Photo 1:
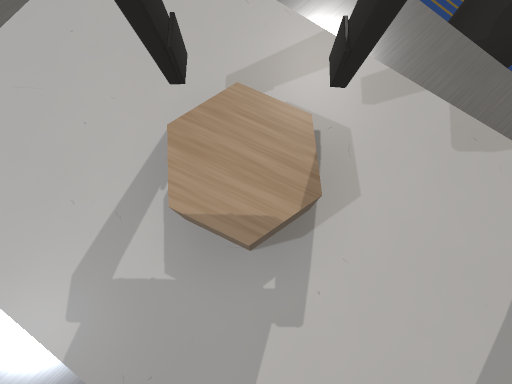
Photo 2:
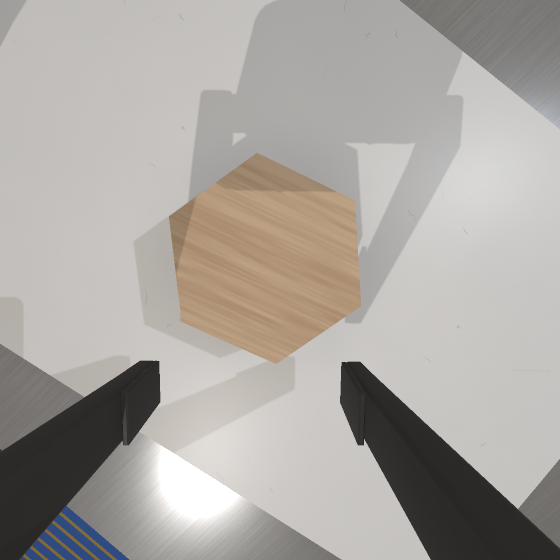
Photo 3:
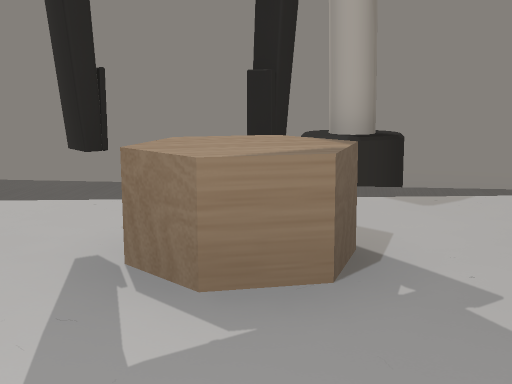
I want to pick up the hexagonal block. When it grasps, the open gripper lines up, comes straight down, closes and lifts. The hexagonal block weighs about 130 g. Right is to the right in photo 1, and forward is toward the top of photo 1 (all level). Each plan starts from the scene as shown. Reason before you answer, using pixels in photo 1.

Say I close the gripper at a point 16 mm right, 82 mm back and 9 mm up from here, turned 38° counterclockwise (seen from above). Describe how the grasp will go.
Open fingertips: (222, 264) and (355, 165)
Their height above the table: 47 mm
Way in: clear.
Between the pads: nothing. They close 5 mm short of it.
Answer: The fingers miss it, and close on air.

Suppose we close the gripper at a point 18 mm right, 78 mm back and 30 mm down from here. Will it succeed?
Open fingertips: (220, 215) and (355, 218)
Their height above the table: 9 mm
Way in: a finger hits the hexagonal block at (211, 223).
Answer: No
